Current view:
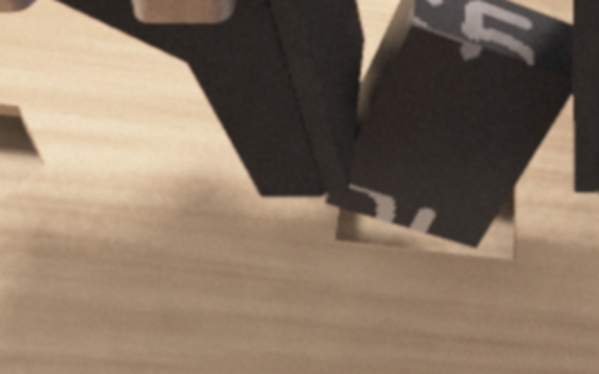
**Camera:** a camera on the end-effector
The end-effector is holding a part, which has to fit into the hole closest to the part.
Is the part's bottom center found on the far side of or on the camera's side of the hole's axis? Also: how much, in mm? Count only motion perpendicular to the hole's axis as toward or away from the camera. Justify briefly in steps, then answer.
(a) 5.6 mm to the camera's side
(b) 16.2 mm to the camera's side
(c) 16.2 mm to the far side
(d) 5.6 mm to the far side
Bottom at (403, 197), hole at (429, 207)
Gap along the axis ≈ 7.8 mm
Pushed straight in, it lands at (396, 245)
Its miss has a component of 42.4 px towards the camera
Scale that way ≈ 7.51 px/mm
Offset = 42.4 / 7.51 = 5.6 mm
Answer: a

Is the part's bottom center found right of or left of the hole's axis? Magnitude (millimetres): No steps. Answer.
left, 2.7 mm

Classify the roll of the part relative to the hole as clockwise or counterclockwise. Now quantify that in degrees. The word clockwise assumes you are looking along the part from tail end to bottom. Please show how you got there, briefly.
Across its bottom, its midline runs from (327, 173) to (476, 219)
Matched to the hole, that would run from (327, 173) to (476, 219)
So it's rolled about 0°
Answer: 0°

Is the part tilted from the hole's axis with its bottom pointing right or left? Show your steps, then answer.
Bottom at (403, 197)
20 mm back along its center line: (485, 47)
If it were straight, that would be at (425, 50)
The difference has a component of 59.1 px right
At about 11.55 px/mm, that's 59.1 / 11.55 = 5.1 mm
Its tail end leans asin(5.1 / 20) = 15° that way, so its bottom points left
Answer: left

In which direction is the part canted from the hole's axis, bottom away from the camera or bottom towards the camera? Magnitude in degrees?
towards, 8°

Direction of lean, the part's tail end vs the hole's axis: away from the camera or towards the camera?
away

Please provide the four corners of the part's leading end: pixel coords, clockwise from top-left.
(331, 145), (476, 191), (476, 249), (324, 203)

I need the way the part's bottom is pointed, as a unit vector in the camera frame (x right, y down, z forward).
[-0.45, 0.63, 0.63]

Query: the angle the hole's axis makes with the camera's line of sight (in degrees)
39°

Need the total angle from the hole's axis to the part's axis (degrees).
17°
